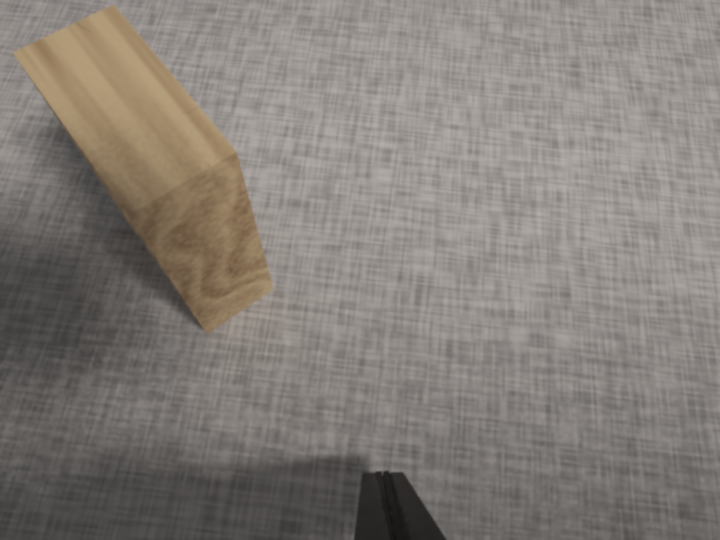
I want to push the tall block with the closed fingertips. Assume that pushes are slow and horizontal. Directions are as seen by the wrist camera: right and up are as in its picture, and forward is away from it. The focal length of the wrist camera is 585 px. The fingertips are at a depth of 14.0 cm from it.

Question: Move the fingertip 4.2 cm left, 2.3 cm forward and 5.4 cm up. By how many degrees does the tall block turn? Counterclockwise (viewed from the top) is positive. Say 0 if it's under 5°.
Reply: 0

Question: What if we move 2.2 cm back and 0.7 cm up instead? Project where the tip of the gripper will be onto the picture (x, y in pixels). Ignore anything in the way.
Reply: (386, 502)

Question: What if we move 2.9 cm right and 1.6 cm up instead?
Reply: (504, 428)

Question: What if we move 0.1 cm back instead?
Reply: (382, 494)
